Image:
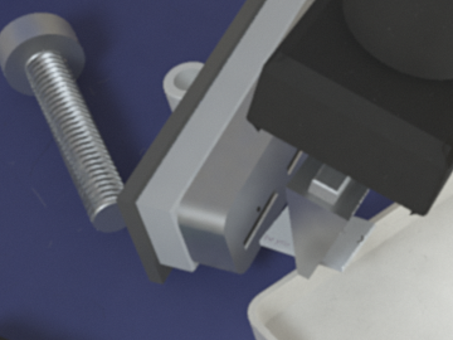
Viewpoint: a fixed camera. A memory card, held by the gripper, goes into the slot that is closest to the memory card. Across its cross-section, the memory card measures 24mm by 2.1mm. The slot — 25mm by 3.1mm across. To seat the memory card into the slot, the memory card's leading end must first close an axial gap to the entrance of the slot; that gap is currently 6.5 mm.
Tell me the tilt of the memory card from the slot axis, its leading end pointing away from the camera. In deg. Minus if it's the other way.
1

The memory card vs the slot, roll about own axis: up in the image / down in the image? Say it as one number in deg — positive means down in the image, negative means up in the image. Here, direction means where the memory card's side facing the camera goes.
-9

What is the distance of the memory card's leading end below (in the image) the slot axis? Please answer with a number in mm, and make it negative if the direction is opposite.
-0.5

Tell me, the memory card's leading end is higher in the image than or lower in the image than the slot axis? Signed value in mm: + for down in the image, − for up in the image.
-0.5

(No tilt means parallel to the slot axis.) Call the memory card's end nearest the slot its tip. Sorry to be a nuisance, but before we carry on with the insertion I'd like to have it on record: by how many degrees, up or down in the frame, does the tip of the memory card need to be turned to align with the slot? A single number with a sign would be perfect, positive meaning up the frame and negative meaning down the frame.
-4°

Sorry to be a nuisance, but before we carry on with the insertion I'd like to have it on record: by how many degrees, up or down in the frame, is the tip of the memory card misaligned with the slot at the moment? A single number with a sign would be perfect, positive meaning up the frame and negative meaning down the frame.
+4°

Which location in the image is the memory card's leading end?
(277, 220)

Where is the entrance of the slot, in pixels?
(260, 217)

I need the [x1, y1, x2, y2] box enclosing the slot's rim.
[244, 188, 277, 247]

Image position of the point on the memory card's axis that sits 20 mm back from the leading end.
(328, 237)

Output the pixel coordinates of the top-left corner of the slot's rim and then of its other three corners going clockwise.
(275, 188), (277, 194), (246, 247), (244, 242)

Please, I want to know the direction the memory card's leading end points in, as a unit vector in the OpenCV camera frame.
[-0.93, -0.29, 0.23]

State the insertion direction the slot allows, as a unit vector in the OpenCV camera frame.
[-0.95, -0.23, 0.21]

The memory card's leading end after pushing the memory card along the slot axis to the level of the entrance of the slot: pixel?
(260, 216)
